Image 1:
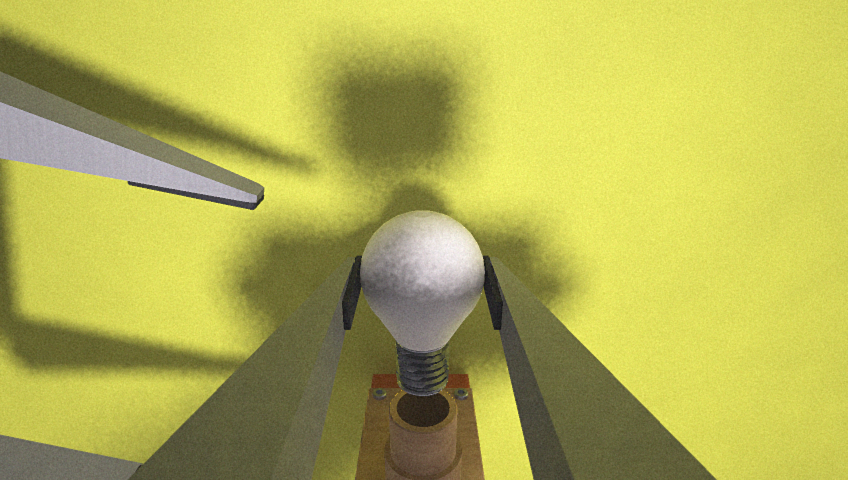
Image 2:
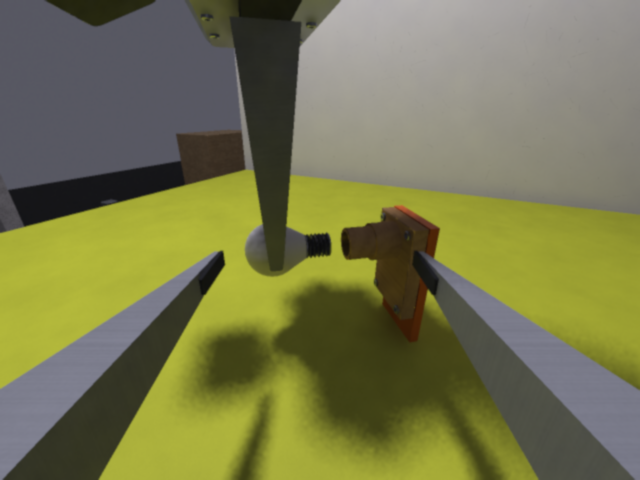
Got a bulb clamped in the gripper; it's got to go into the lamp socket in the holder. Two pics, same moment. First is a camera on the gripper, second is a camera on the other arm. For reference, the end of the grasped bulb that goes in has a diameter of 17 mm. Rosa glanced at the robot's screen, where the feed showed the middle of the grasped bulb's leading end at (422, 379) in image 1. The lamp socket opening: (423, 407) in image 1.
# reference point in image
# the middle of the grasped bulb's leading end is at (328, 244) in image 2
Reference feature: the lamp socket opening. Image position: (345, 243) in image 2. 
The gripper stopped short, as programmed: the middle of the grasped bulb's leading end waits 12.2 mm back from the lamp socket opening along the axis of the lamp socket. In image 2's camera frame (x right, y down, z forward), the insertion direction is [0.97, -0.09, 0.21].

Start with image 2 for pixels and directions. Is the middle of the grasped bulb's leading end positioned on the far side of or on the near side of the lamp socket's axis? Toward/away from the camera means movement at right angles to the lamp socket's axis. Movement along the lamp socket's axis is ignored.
Near side
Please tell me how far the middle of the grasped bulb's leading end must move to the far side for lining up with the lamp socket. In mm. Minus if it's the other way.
+0.7
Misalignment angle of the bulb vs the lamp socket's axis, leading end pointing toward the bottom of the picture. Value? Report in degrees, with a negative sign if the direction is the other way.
0
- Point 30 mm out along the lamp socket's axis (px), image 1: (423, 330)
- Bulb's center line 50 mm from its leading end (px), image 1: (422, 234)
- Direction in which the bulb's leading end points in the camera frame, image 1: [0.00, 0.92, 0.38]
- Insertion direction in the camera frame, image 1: [0.00, 0.92, 0.38]
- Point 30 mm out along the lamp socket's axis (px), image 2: (303, 247)
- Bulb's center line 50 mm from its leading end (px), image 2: (254, 251)
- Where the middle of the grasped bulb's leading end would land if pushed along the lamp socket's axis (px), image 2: (345, 242)
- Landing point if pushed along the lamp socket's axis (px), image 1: (422, 409)
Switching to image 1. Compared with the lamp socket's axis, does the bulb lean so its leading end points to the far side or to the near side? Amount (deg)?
0 degrees
